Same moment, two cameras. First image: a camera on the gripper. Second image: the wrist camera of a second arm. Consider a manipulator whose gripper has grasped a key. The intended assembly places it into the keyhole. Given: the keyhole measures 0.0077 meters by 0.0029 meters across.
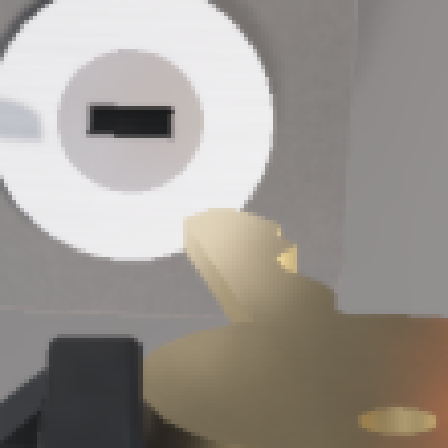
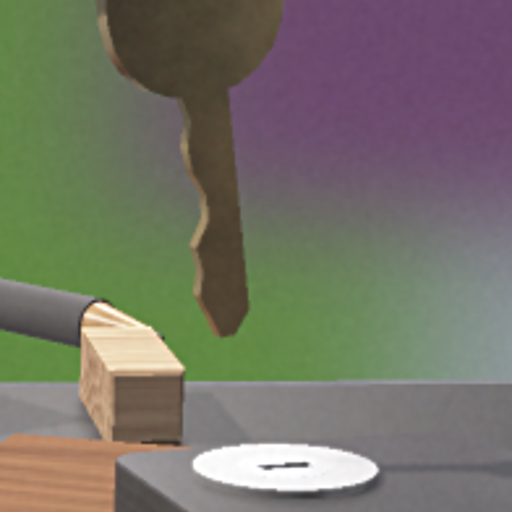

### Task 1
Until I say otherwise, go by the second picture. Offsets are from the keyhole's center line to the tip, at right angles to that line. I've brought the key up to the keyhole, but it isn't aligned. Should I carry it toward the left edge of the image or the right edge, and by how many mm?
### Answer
The right edge, 9 mm
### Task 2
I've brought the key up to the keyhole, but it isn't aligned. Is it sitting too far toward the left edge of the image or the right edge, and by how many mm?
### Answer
The left edge, 9 mm
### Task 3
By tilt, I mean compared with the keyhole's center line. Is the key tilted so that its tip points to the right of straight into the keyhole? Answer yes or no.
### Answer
yes
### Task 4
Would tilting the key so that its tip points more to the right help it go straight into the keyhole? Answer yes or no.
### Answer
no
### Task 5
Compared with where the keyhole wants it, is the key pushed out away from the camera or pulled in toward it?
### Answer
Pushed out
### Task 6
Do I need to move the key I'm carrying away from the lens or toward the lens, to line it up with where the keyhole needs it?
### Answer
I need to move it toward the lens.
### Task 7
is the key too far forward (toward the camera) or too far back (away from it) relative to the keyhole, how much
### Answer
too far back, 1 mm
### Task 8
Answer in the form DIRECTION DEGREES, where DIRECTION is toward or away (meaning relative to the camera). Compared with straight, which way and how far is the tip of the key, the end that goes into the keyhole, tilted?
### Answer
away 3.9
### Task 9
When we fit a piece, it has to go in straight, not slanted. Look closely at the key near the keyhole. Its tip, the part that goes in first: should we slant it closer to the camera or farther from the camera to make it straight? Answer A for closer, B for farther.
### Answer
A
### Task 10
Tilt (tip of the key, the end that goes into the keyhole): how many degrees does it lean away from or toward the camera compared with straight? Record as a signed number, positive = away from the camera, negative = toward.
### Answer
3.9°
